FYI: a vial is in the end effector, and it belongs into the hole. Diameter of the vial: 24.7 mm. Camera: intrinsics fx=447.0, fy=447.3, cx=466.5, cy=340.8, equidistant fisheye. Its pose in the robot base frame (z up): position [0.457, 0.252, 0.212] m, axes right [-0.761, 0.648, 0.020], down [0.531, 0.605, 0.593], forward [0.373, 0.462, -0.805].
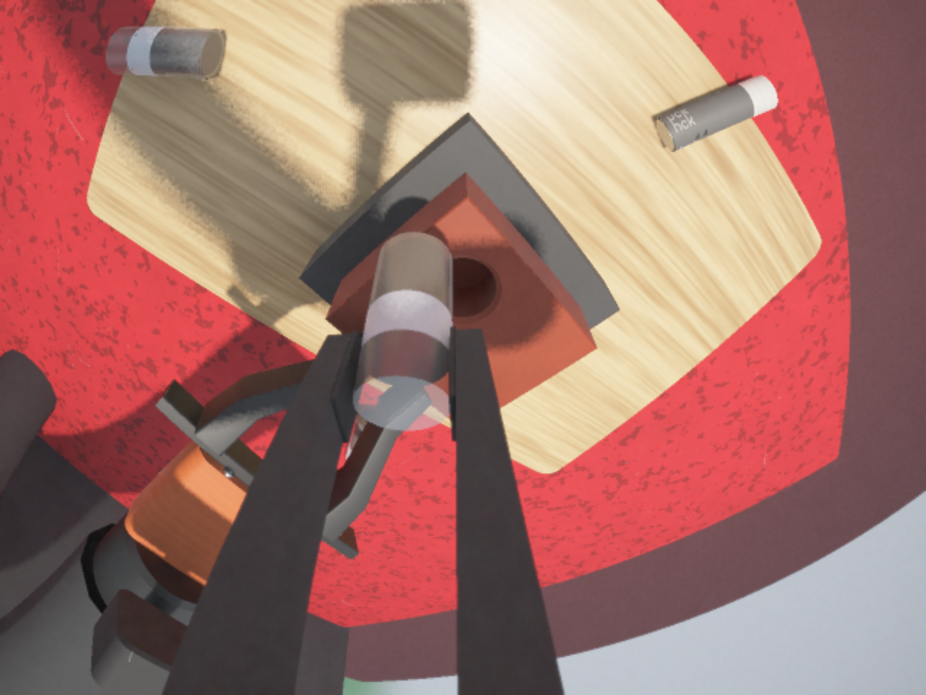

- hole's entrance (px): (462, 291)
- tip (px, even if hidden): (415, 260)
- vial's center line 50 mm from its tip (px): (403, 381)
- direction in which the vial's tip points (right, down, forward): [-0.02, -0.75, 0.66]
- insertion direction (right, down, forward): [-0.02, -0.59, 0.80]
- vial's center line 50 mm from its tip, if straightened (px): (399, 351)
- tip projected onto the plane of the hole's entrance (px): (418, 245)

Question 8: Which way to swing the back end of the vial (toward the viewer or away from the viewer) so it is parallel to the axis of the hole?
toward

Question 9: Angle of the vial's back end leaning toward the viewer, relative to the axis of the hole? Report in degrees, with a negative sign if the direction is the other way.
-12

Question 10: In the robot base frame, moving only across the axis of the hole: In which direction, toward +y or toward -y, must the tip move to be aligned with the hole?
+y

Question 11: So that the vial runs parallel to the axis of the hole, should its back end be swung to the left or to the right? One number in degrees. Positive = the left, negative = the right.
1

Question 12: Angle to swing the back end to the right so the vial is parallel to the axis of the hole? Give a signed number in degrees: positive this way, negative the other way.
-1

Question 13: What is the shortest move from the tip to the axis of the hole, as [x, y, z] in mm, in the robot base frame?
[0.5, 24.7, 0.0]

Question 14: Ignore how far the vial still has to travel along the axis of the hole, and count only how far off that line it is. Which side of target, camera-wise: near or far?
Near.

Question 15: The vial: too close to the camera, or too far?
Too close

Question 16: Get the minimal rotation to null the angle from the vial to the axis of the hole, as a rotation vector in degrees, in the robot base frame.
[9, -8, 0]
